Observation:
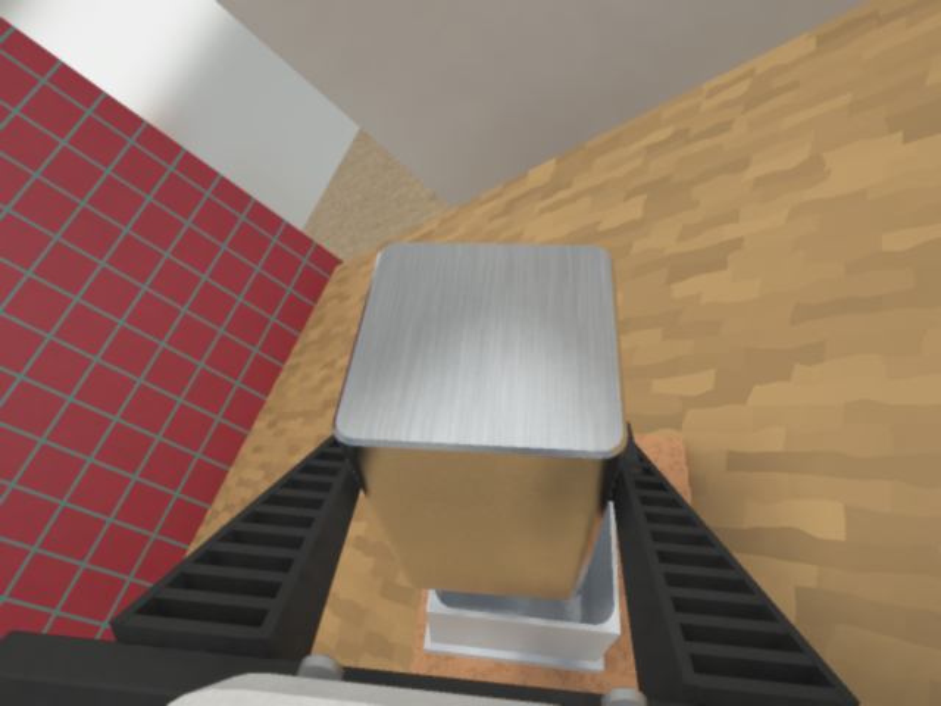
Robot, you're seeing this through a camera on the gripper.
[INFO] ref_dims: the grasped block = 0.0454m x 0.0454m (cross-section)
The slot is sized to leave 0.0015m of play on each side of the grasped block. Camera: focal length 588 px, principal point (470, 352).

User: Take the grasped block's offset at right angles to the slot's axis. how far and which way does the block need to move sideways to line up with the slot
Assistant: 9 mm right
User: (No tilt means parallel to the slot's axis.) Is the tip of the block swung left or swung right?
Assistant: It's swung right.
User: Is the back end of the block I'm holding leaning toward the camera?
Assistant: Yes.
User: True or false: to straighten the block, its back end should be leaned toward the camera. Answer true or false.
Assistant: false
